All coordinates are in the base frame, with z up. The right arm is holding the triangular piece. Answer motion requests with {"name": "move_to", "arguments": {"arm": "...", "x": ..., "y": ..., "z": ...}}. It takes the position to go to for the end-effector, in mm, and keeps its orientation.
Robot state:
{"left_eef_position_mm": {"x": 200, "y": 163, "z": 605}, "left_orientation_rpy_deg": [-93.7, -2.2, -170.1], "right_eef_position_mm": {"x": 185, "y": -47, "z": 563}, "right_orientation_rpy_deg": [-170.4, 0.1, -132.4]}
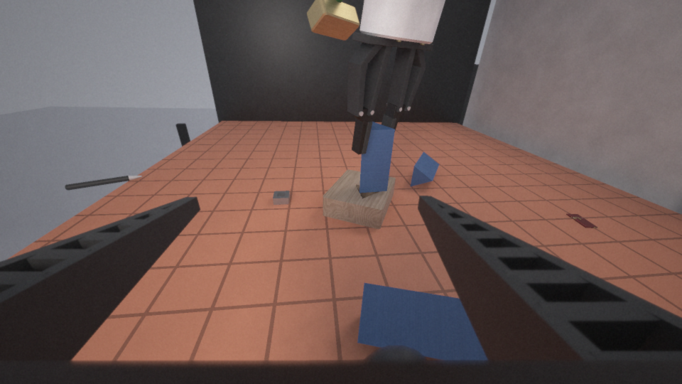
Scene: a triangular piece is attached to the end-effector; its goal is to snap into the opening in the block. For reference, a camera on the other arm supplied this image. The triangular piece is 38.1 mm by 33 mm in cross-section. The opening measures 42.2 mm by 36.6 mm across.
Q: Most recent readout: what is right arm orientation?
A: [-170.4, 0.1, -132.4]
